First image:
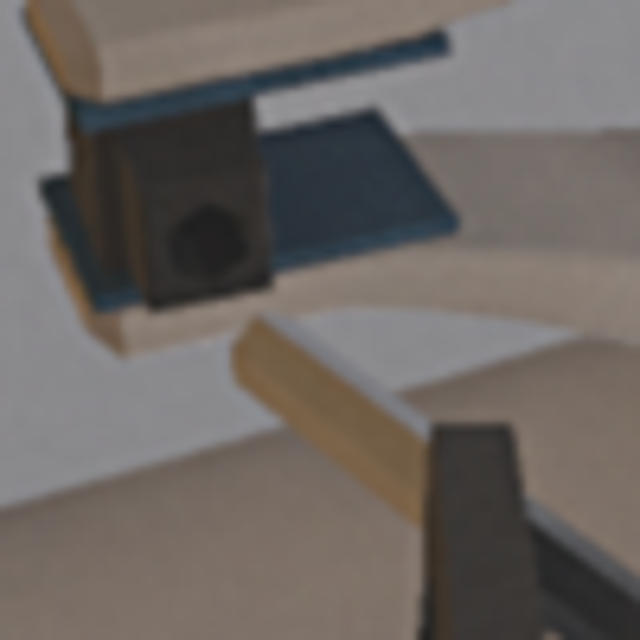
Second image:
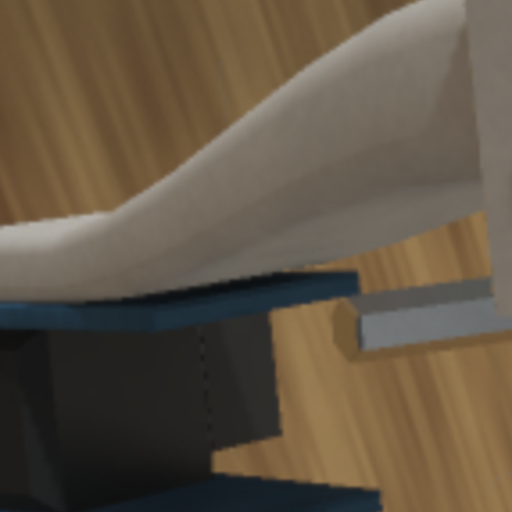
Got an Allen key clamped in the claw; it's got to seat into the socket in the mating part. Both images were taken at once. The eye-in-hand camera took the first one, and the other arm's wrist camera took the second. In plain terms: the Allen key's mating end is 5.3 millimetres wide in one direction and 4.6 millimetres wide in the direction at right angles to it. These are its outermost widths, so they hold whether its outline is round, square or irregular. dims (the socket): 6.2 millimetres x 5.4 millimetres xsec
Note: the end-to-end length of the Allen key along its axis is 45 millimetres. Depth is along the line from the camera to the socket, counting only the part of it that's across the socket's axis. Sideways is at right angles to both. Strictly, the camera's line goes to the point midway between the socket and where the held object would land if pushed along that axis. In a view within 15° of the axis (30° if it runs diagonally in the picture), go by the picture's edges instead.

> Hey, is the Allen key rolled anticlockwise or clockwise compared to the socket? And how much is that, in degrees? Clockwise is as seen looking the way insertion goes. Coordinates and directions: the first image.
Anticlockwise, 2°
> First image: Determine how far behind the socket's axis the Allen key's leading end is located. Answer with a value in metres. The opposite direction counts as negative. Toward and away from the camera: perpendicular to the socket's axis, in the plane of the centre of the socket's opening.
0.001
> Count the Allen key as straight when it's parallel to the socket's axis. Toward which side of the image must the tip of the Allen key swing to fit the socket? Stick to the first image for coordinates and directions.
Right
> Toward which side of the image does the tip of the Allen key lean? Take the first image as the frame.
Left
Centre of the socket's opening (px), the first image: [209, 243]
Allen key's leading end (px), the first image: [258, 347]
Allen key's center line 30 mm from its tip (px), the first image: [566, 583]
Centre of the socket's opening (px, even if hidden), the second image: [236, 366]
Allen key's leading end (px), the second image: [344, 330]
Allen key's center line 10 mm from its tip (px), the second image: [459, 314]
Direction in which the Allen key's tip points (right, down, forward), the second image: [-0.95, 0.10, -0.30]
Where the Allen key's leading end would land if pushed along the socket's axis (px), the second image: [239, 352]
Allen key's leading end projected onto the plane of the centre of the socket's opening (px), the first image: [216, 256]
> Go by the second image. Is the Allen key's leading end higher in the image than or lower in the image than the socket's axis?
Higher
